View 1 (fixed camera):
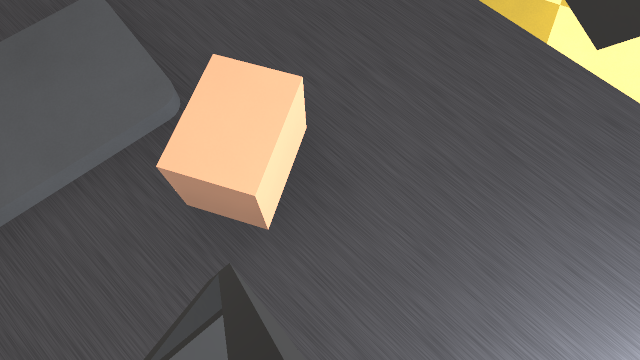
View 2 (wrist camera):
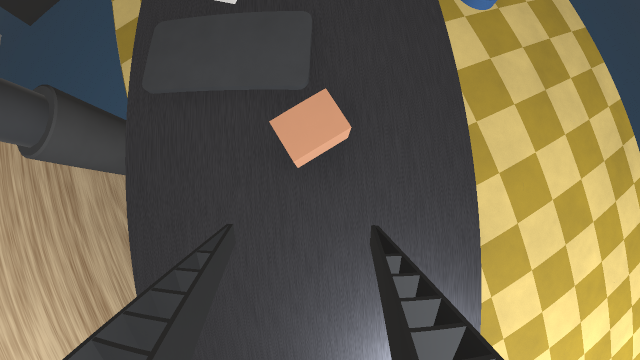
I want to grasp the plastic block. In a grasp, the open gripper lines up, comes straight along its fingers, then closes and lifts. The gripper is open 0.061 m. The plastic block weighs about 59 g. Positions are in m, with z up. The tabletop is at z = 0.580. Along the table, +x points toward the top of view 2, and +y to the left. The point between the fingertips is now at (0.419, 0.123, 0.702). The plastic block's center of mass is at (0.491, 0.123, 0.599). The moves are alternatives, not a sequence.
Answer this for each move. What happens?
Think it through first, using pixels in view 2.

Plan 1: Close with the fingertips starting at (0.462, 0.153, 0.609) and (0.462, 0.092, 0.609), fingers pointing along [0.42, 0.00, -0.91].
Open fingertips: (270, 164) and (351, 164)
Their height above the table: 0.029 m
Way in: clear.
The fingers overlap it by 0.007 m from their tips.
They meet a corner or a slope.
That's too steep for friction to hold.
Answer: It slips out as the fingers close.

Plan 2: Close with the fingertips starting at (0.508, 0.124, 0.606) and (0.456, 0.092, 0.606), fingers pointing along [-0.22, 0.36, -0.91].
Open fingertips: (309, 106) and (352, 173)
Their height above the table: 0.026 m
Way in: a finger hits the plastic block at (320, 93).
Answer: A finger hits the plastic block on the way in.

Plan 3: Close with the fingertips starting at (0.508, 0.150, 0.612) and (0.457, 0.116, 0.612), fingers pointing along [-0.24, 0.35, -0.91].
Open fingertips: (275, 105) and (319, 170)
Their height above the table: 0.032 m
Way in: clear.
The fingers overlap it by 0.009 m from their tips.
Width at the pads: 0.035 m
Once gripped, the pads press on it head-on.
Weight: about 59 g
Center of mass: (311, 130)
The pads can hold that.
Answer: It's held firmly, and lifts cleanly.

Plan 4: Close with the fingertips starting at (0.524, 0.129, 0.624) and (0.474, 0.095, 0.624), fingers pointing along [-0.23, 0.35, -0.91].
Open fingertips: (301, 79) and (348, 145)
Their height above the table: 0.044 m
Way in: clear.
Between the pads: nothing. They close 0.004 m short of it.
Answer: The fingers miss it, and close on air.

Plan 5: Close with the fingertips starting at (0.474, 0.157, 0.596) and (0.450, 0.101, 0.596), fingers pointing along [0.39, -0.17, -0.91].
Open fingertips: (268, 151) and (339, 182)
Their height above the table: 0.016 m
Way in: clear.
The fingers overlap it by 0.013 m from their tips.
They meet a corner or a slope.
That's too steep for friction to hold.
Answer: It slips out as the fingers close.
